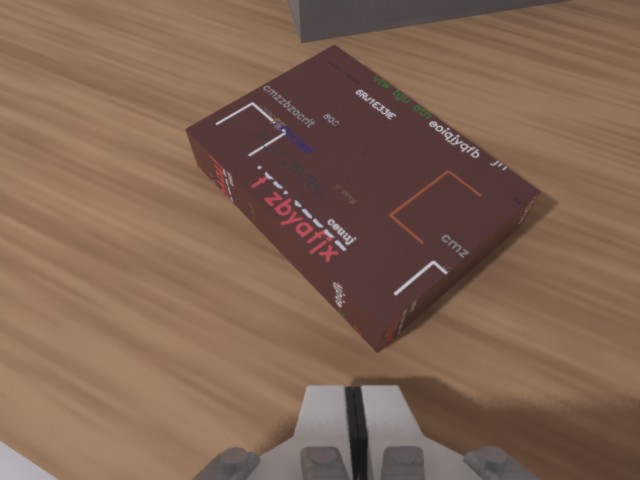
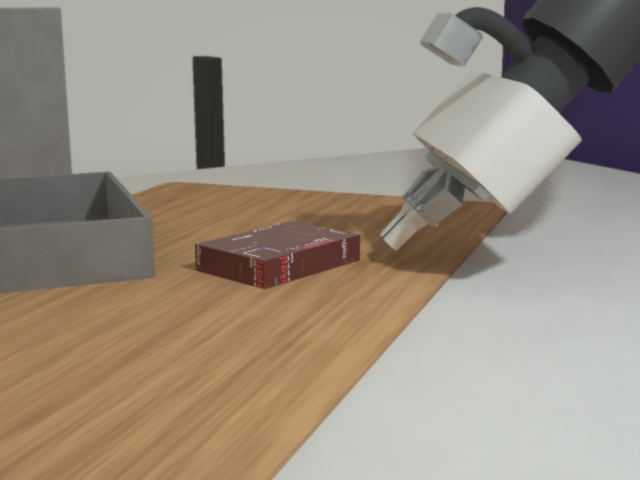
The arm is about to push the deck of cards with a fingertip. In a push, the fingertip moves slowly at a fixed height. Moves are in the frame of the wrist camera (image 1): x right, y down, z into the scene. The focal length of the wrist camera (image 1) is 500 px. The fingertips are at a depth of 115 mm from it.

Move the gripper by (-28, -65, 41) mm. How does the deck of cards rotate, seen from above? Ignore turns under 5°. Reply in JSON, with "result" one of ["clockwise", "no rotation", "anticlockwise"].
{"result": "clockwise"}
